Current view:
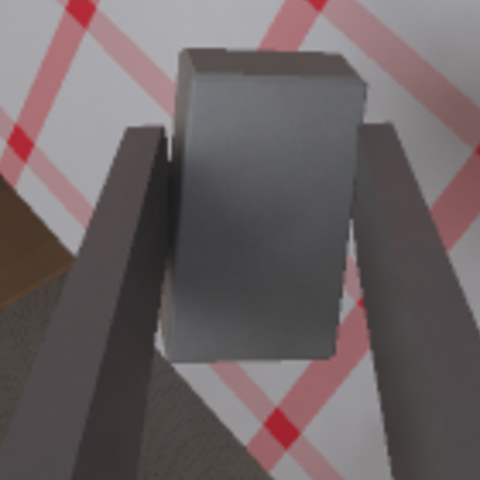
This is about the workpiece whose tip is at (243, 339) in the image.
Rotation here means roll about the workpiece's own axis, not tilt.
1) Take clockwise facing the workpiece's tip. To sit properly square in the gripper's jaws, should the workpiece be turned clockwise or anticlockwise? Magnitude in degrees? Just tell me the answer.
11 deg anticlockwise
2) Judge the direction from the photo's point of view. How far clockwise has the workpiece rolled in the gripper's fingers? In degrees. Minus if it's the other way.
-11
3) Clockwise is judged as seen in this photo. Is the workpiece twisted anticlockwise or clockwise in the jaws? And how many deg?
11 deg anticlockwise
